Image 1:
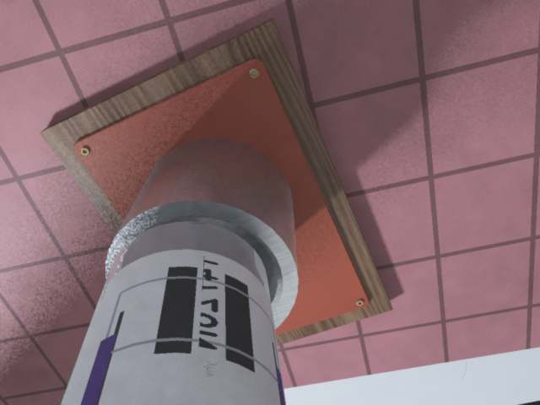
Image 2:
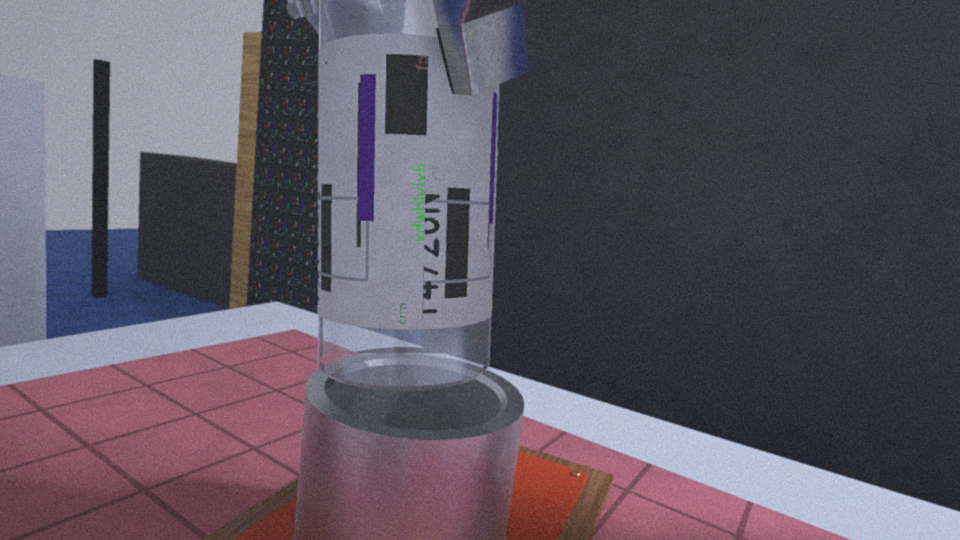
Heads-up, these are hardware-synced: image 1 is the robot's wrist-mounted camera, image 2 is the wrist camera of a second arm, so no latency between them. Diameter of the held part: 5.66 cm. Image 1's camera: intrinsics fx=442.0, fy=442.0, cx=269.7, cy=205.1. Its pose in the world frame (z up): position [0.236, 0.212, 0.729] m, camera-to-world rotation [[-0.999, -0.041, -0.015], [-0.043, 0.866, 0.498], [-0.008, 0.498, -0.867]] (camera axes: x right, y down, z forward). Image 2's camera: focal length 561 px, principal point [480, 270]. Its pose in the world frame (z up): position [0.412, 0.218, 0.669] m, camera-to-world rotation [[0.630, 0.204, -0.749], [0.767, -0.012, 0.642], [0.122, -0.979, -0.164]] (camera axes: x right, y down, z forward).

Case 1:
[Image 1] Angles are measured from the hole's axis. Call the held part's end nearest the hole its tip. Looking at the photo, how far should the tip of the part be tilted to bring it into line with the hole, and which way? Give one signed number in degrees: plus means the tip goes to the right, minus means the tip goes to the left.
5°
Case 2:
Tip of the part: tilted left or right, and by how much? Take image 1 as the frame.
Left by 5°
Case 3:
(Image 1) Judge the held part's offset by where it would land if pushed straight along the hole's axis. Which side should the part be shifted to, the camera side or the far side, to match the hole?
The far side, 7.3 mm.
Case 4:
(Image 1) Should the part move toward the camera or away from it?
away
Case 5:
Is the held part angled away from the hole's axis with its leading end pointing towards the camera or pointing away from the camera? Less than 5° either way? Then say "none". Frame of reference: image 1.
none
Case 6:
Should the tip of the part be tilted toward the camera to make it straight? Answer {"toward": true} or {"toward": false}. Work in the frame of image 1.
{"toward": true}
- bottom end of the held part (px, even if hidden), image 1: [190, 285]
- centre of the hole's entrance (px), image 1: [202, 284]
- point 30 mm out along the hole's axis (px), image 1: [189, 342]
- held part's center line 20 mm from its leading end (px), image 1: [186, 324]
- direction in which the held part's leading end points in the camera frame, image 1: [-0.10, -0.47, 0.87]
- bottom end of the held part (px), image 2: [405, 365]
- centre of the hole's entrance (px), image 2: [417, 388]
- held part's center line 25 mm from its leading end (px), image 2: [406, 292]
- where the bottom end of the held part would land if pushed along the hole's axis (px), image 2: [402, 395]
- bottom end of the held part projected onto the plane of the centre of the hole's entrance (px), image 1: [194, 267]
